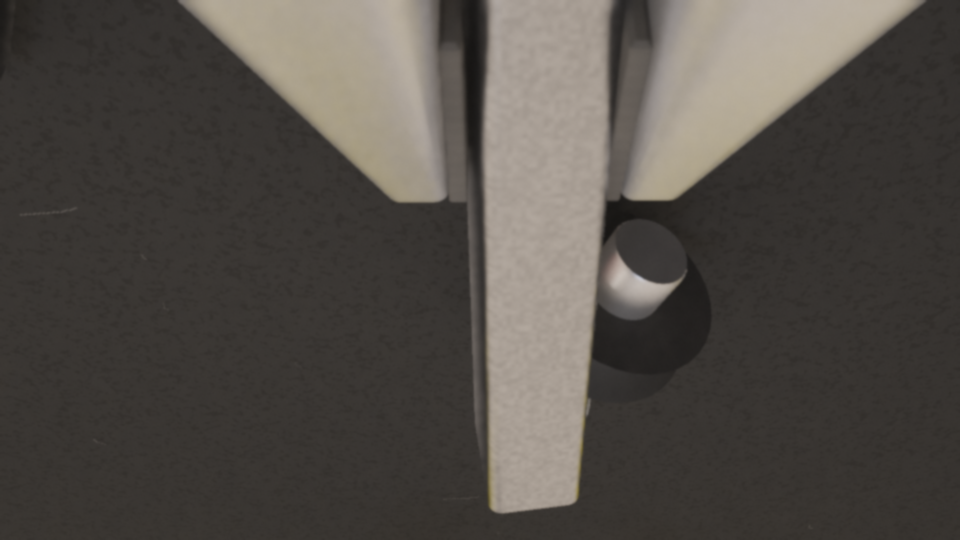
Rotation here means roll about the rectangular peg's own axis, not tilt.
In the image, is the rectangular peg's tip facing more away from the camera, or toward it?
away

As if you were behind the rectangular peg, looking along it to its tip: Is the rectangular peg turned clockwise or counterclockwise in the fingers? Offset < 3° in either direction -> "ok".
counterclockwise

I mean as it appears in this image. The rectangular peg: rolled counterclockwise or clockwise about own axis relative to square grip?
counterclockwise

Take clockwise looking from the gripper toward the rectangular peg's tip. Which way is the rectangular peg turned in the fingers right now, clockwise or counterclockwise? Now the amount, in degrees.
8° counterclockwise
